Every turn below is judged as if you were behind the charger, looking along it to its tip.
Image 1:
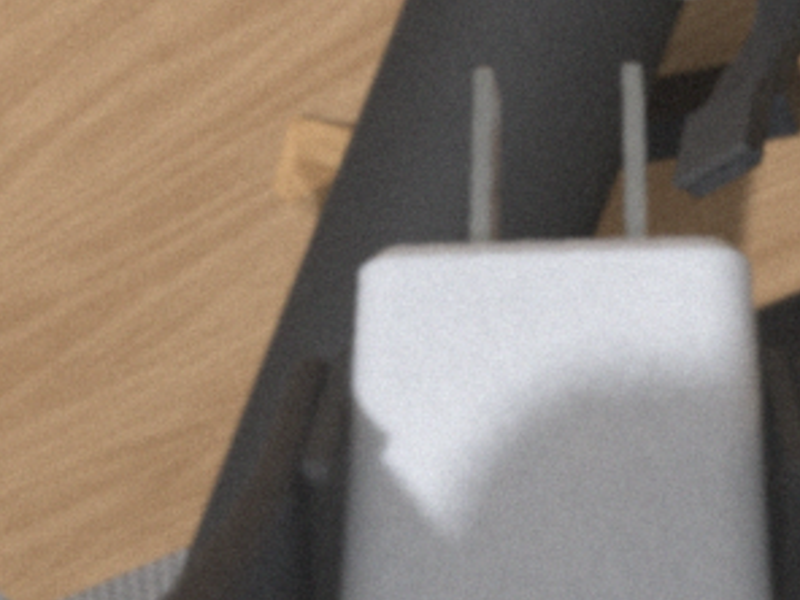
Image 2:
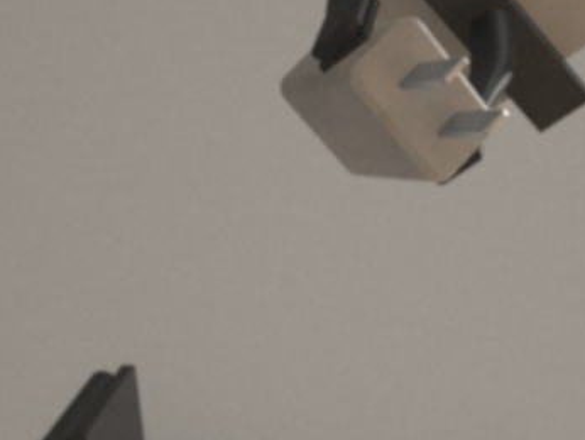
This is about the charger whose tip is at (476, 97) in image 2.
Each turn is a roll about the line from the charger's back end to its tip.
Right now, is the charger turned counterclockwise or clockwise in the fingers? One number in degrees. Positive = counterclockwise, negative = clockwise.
4.4
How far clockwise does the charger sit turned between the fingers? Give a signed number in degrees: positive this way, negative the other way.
-4.4
